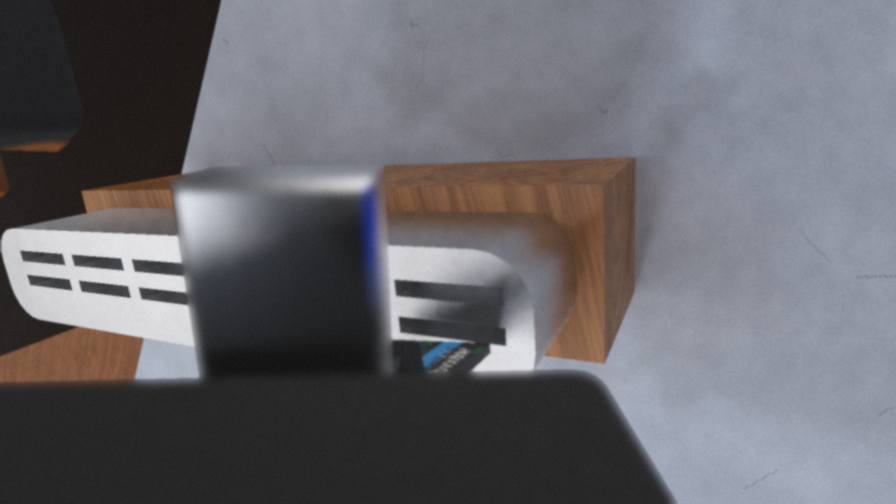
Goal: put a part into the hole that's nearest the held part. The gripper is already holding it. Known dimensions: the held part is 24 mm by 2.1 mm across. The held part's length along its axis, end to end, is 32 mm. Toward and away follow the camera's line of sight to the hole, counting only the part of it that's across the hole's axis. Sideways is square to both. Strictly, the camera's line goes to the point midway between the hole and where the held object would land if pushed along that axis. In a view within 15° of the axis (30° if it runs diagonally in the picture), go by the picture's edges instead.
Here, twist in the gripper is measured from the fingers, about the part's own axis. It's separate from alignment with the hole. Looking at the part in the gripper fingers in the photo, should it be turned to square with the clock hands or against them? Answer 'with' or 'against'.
with

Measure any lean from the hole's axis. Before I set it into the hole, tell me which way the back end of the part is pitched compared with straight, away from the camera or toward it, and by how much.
Toward the camera by 6°

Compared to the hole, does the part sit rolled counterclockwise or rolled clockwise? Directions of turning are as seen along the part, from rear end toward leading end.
Counterclockwise

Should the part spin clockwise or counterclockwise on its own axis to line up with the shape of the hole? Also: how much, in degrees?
Clockwise, 4°

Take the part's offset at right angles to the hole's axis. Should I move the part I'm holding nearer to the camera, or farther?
I should move it nearer.

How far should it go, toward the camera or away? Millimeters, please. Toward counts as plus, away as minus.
+2 mm

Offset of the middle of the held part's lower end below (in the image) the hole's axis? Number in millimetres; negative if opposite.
1

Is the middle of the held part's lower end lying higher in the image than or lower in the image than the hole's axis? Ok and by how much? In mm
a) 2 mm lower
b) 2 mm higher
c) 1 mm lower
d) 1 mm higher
c

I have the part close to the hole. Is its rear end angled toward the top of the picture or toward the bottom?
Top

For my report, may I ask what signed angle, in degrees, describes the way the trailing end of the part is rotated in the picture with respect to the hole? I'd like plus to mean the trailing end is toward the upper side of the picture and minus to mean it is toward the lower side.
+4°

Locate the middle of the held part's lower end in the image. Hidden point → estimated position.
(438, 345)

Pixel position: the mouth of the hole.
(450, 330)

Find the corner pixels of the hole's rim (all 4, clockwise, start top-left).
(398, 316), (505, 328), (506, 346), (400, 332)

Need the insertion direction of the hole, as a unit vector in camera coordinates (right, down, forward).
[0.44, -0.27, 0.86]

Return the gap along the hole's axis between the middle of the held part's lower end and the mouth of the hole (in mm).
3 mm

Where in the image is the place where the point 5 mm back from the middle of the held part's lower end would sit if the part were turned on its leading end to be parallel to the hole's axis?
(427, 355)

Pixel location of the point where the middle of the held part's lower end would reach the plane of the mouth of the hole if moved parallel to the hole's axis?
(445, 339)
